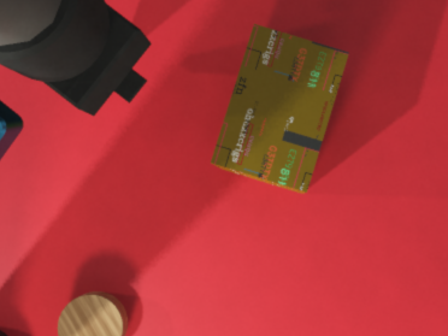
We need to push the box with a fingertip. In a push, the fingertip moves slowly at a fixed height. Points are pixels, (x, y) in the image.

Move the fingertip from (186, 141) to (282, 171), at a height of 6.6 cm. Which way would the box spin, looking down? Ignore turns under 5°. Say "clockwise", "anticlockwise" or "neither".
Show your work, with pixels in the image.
In the image, it goes mostly right.
The center of mass is at (279, 115).
The push's line passes below the center of mass.
Pushing right, below the center of mass, turns it counterclockwise.
Answer: anticlockwise
